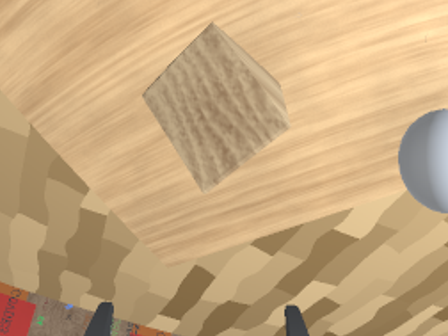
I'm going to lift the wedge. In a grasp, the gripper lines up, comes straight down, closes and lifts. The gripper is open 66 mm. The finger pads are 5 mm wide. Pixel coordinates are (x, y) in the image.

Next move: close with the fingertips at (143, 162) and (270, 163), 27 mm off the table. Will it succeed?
No
